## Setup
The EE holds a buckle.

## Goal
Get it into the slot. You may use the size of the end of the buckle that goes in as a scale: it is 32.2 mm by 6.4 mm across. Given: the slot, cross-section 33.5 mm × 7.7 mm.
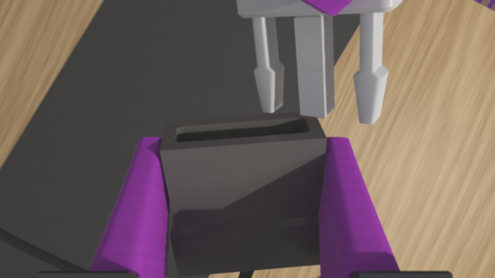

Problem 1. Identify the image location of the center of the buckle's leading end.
[317, 113]
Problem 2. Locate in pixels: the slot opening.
[242, 129]
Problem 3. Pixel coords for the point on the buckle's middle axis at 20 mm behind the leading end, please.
[314, 31]
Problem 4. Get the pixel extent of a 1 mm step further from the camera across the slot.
2.0
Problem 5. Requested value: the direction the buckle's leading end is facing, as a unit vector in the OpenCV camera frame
[0.12, 0.90, 0.42]
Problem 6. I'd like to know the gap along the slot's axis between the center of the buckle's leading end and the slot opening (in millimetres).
3 mm
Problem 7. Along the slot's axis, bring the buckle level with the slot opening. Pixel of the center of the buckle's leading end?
[317, 123]
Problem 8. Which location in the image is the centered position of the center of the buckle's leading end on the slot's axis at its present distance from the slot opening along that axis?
[241, 118]
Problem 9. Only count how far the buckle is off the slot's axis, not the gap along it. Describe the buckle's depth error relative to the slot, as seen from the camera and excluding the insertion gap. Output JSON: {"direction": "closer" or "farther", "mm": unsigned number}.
{"direction": "farther", "mm": 3}
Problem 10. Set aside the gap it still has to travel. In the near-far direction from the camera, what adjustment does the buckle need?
Move it nearer the camera.
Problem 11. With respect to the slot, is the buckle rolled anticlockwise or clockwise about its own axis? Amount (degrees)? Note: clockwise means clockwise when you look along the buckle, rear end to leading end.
clockwise, 37°
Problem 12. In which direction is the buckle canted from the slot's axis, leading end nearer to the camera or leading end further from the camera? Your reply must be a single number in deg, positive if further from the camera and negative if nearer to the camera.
-6
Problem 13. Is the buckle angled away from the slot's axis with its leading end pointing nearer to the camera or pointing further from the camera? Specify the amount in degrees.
nearer, 6°
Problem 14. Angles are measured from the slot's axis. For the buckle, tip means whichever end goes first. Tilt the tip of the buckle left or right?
Left
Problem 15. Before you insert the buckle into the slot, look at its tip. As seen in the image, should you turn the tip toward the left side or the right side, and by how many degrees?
The left side, 5 degrees
